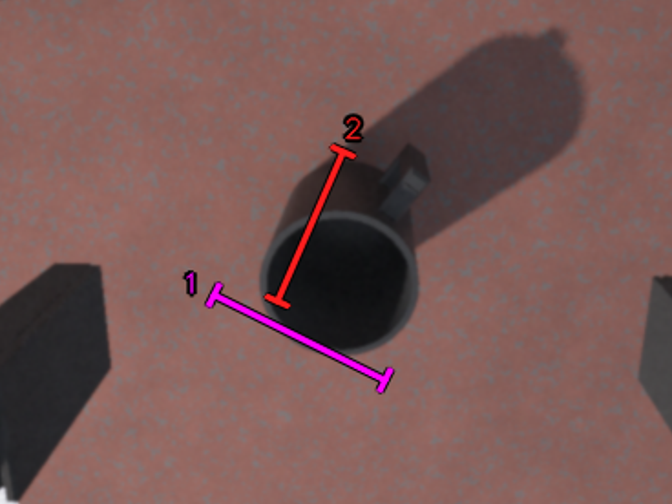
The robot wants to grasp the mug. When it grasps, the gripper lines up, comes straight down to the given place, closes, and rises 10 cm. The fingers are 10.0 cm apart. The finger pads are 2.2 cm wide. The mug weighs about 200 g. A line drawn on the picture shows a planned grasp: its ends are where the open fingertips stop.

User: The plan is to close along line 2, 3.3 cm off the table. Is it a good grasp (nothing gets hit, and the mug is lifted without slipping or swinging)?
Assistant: Yes.
